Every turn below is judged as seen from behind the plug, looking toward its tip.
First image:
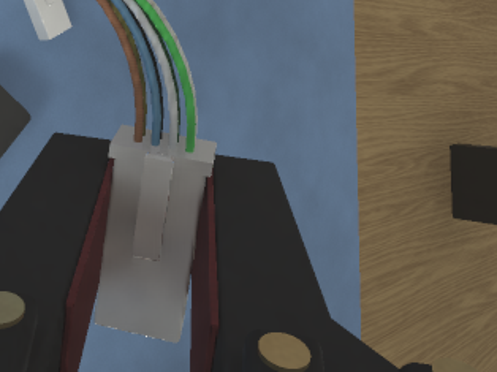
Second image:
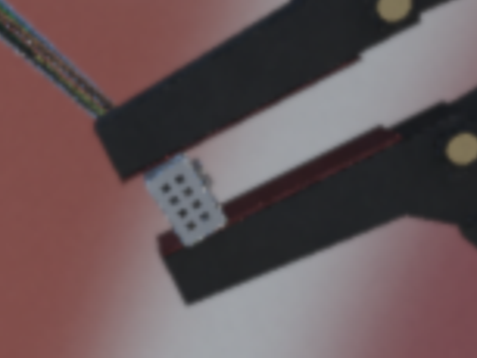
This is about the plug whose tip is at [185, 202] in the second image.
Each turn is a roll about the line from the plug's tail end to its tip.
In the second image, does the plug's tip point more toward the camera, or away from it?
toward

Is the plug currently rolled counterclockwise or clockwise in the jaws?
clockwise

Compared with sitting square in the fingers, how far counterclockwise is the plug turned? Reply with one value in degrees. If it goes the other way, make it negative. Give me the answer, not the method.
-6
